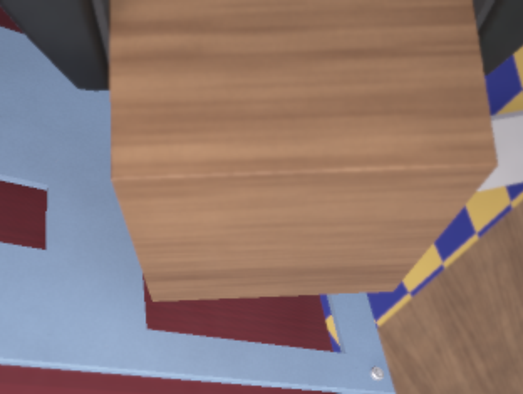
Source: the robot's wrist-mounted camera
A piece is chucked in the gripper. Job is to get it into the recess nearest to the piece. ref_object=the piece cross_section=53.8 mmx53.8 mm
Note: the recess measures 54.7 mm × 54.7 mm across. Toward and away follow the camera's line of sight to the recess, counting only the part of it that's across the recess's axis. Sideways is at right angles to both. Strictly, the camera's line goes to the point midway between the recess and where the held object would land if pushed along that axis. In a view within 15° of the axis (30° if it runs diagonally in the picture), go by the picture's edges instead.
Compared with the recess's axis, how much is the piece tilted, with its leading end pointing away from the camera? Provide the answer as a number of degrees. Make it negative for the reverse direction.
+26
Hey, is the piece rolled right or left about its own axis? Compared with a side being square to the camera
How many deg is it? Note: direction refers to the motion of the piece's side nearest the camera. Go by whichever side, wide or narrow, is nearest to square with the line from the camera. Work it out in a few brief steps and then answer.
Across its leading end, its midline runs from (150, 191) to (380, 183)
Square to the camera, that would run from (151, 171) to (380, 203)
So it's rolled about 11° right
Answer: Right, 11°
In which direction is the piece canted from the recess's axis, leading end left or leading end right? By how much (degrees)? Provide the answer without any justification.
Right, 13°
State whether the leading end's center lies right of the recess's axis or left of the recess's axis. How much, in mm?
Left, 3.3 mm
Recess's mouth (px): (239, 254)
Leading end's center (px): (265, 187)
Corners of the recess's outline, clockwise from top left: (133, 155), (306, 200), (345, 353), (146, 329)
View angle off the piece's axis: 33°
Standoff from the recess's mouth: 21.1 mm
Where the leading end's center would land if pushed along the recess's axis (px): (229, 247)
